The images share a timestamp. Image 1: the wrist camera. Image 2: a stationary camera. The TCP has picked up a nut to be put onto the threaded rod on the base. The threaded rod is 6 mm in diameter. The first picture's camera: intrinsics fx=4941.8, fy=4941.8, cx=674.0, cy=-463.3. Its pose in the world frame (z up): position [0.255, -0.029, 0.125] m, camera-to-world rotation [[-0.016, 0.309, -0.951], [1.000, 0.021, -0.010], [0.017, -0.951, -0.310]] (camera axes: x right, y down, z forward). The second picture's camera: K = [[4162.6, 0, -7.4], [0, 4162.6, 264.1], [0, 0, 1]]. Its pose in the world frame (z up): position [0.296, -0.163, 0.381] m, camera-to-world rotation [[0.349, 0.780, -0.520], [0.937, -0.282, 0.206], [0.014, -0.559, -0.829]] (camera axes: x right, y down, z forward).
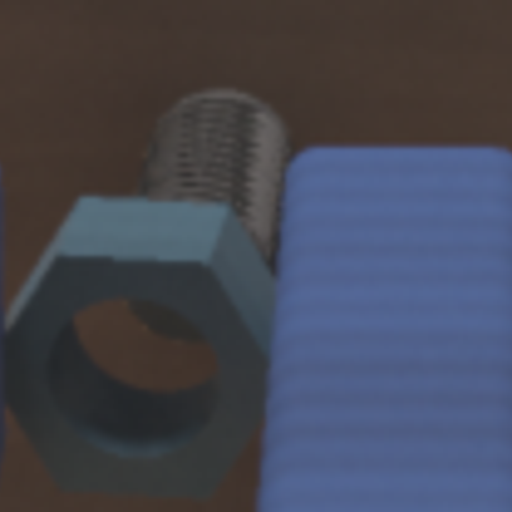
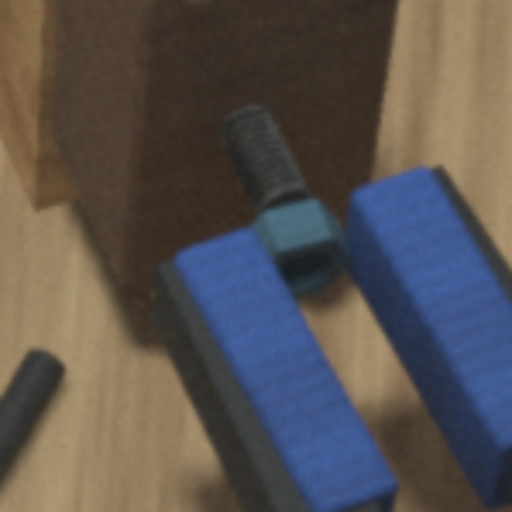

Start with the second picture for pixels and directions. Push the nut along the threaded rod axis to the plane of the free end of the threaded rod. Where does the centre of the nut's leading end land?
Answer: (275, 211)

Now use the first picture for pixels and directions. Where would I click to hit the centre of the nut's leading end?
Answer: (157, 314)

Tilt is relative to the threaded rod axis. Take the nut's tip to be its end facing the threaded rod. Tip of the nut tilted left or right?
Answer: Right

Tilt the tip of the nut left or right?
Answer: Left

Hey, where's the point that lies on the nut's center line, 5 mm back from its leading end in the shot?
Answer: (134, 376)

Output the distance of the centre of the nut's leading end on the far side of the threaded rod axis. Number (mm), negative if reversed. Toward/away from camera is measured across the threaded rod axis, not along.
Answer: 0.5

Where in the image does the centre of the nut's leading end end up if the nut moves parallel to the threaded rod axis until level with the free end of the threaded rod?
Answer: (165, 282)

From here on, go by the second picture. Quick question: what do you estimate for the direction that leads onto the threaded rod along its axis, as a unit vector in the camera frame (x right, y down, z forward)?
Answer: [-0.35, -0.78, 0.52]

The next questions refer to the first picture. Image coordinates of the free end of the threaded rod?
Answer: (193, 277)

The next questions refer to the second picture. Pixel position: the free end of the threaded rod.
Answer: (284, 206)

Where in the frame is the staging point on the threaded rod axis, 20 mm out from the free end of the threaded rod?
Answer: (363, 365)

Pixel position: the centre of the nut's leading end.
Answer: (285, 231)

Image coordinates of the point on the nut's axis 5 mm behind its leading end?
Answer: (301, 271)
